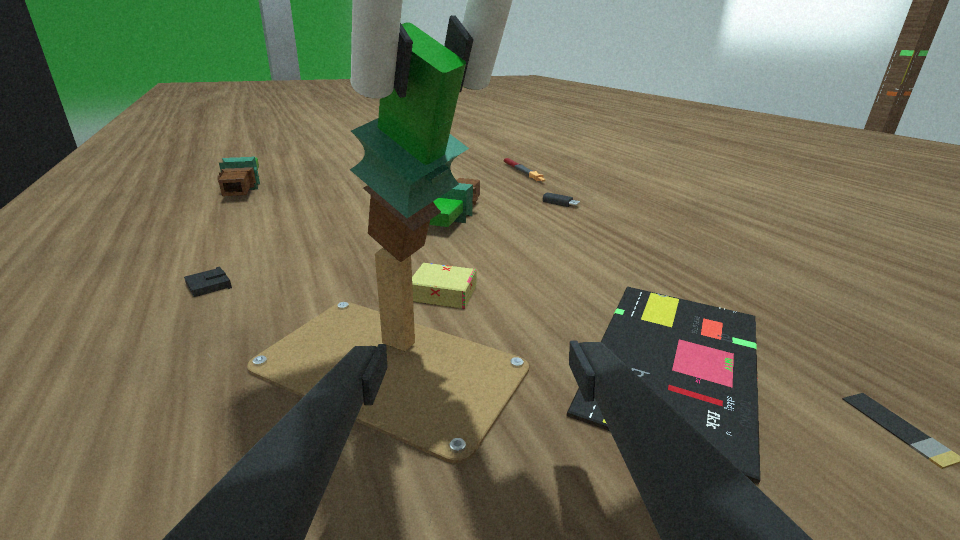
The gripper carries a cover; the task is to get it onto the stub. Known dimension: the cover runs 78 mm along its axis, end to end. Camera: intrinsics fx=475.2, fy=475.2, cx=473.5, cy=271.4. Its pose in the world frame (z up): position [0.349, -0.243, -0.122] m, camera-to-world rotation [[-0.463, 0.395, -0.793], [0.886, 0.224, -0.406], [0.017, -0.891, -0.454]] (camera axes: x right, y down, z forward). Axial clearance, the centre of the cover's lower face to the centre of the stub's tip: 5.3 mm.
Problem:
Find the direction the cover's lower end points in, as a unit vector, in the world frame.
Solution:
[-0.30, -0.39, -0.87]
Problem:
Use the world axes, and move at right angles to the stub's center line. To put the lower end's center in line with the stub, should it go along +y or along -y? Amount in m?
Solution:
-y, 0.003 m
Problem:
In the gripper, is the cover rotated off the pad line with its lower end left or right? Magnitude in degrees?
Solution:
0°
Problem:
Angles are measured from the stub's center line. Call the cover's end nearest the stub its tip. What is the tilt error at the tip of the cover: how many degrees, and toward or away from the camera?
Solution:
29° away from the camera
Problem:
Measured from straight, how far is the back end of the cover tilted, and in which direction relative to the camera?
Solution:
29°, toward the camera
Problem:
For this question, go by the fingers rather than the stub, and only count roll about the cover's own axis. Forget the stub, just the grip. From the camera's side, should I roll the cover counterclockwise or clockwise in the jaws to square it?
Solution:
clockwise
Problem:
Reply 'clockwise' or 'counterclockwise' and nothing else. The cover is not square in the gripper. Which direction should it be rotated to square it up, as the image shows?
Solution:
clockwise
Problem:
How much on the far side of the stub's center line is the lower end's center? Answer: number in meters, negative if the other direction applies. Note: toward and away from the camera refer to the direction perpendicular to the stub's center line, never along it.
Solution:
-0.003
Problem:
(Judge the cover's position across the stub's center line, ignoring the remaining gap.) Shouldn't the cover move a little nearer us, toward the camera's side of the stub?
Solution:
No
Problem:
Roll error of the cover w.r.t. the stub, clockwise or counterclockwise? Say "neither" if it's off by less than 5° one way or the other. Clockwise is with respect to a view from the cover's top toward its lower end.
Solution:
clockwise
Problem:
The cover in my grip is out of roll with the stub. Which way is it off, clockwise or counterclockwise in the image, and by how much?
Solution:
Clockwise, by 9°.
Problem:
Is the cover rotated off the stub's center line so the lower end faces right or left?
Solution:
left
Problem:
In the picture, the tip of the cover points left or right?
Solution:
left
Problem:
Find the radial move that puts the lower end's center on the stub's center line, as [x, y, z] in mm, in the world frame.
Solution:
[-1.0, -2.9, 0.0]
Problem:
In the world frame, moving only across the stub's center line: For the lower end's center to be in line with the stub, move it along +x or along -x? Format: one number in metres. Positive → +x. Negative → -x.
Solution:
-0.001
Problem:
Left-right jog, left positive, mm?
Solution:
2 mm
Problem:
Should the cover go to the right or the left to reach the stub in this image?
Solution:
The left
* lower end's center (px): (396, 239)
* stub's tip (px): (392, 249)
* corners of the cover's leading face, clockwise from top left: (366, 233), (392, 216), (425, 245), (400, 263)
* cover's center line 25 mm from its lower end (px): (403, 193)
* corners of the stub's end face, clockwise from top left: (380, 248), (386, 245), (404, 250), (398, 253)
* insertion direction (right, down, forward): [-0.02, 0.89, 0.45]
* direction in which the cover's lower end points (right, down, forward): [-0.22, 0.57, 0.79]
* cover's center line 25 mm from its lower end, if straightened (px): (392, 174)
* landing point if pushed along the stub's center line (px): (397, 251)
